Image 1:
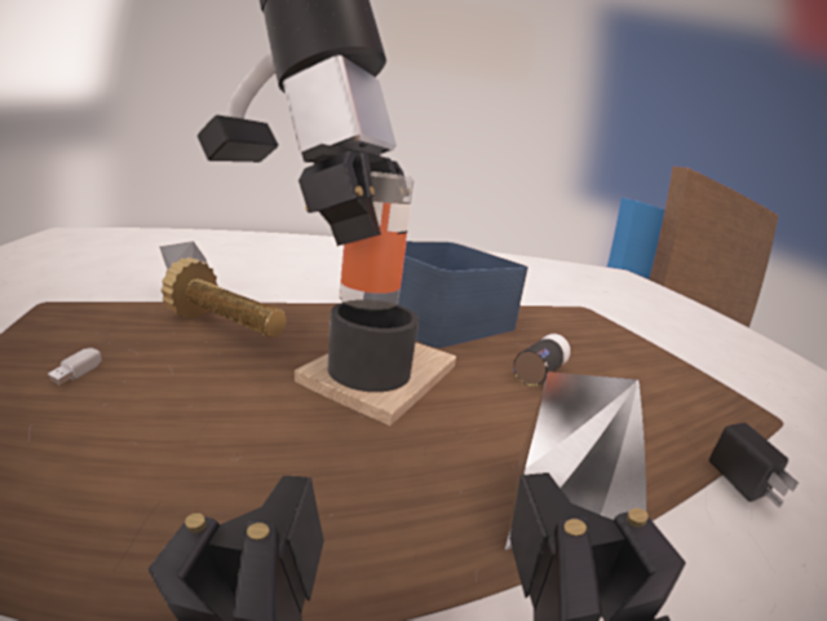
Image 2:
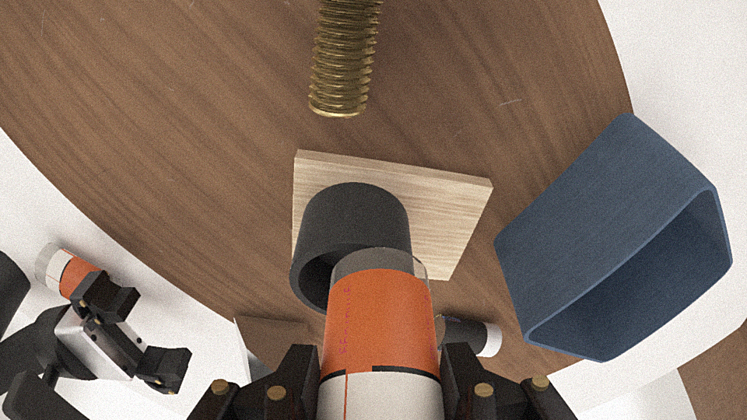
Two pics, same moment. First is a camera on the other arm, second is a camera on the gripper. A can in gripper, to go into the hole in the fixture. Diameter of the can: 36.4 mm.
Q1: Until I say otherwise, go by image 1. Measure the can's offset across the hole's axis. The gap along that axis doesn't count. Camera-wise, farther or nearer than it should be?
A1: Farther

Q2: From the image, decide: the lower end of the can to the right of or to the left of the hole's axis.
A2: Left

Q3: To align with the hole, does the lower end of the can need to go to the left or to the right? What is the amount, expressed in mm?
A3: 4.7 mm right

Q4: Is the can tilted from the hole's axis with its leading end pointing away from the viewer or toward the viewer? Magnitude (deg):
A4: 0°
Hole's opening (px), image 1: (375, 313)
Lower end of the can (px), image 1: (368, 301)
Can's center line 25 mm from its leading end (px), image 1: (372, 261)
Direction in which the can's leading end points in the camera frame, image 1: [-0.13, 0.94, 0.33]
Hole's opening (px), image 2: (351, 287)
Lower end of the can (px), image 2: (379, 276)
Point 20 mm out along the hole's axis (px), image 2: (349, 329)
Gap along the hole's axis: 2.2 mm
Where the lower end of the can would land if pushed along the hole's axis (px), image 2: (379, 272)
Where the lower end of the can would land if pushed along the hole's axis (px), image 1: (368, 305)
